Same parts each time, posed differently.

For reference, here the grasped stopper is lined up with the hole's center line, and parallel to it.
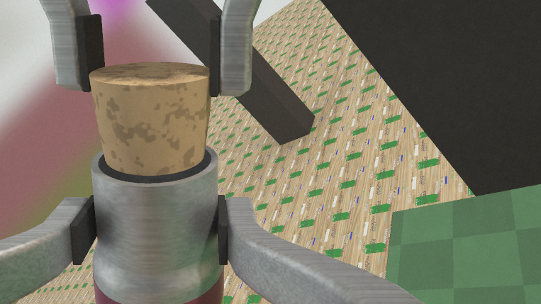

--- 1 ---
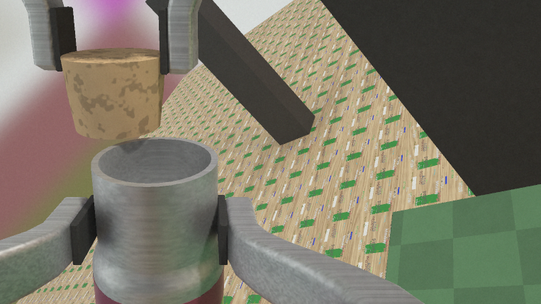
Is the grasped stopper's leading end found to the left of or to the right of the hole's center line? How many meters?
0.0104 m left
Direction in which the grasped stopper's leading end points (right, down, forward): [0.00, 0.96, 0.29]
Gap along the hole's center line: 0.0023 m

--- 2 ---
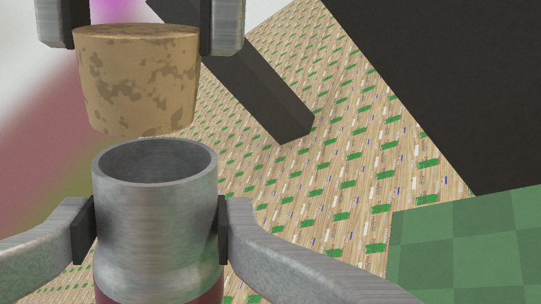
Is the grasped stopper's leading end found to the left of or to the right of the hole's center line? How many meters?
0.0031 m left
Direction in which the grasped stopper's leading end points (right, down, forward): [-0.02, 0.95, 0.32]
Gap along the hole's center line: 0.0123 m

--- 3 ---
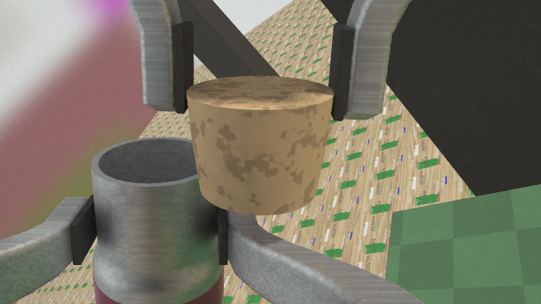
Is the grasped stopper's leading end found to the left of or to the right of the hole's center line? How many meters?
0.0261 m right
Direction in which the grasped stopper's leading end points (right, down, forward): [0.02, 0.96, 0.29]
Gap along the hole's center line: 0.0005 m

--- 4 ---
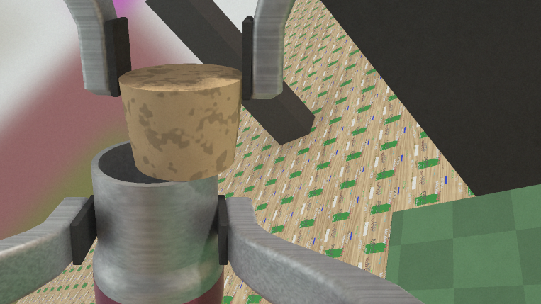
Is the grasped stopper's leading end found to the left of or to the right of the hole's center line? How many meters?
0.0081 m right
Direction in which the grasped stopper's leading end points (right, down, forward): [0.02, 0.95, 0.31]
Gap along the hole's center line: 0.0006 m

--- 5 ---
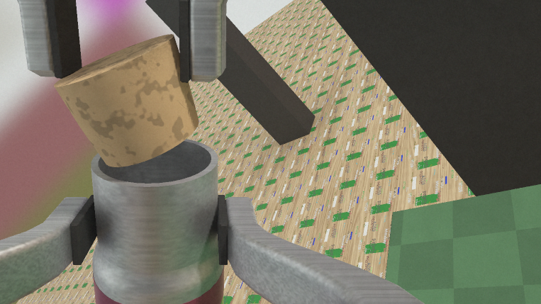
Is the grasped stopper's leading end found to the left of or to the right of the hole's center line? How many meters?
0.0008 m left
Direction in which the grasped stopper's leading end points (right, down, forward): [0.36, 0.88, 0.31]
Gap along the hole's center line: 0.0067 m

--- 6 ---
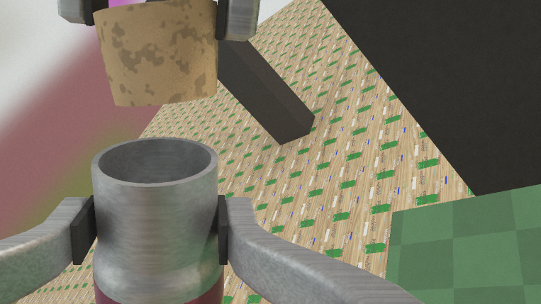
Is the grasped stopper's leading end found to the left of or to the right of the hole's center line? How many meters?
0.0035 m right
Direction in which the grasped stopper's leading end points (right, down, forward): [0.10, 0.98, 0.16]
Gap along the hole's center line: 0.0173 m

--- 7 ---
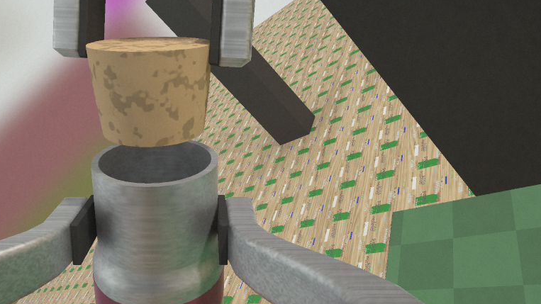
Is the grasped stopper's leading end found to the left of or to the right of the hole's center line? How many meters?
0.0000 m
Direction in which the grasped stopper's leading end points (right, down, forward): [0.01, 0.96, 0.29]
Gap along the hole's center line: 0.0087 m
